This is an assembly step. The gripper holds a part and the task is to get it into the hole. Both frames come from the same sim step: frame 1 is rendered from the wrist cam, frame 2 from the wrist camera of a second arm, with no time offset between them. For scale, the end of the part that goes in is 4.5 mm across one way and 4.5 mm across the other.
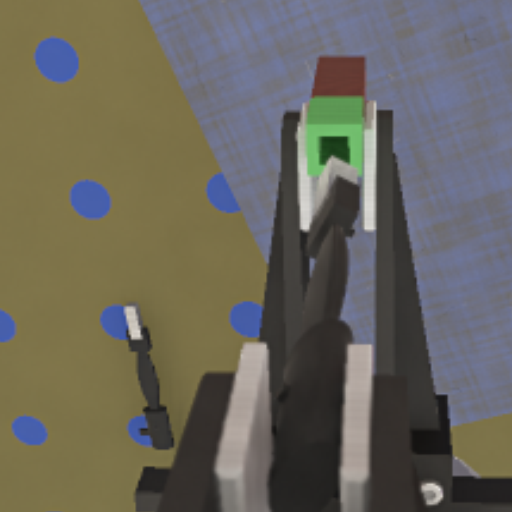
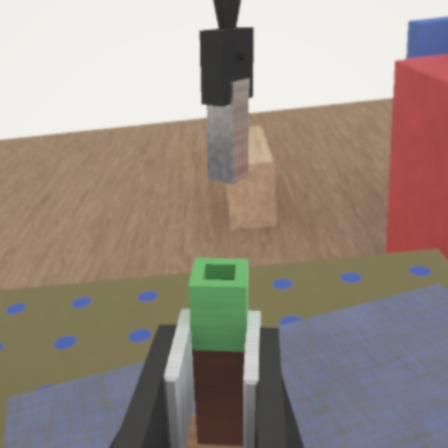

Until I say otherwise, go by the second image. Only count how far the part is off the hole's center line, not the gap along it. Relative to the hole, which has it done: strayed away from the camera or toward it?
away
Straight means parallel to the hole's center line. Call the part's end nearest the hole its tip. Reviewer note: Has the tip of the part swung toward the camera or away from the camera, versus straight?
The tip has swung 2° toward the camera.
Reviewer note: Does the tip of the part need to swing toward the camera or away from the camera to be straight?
The tip needs to swing 2° away from the camera.
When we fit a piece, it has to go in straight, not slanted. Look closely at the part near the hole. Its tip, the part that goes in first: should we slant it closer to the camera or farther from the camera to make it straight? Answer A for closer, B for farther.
B
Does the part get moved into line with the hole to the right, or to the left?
left
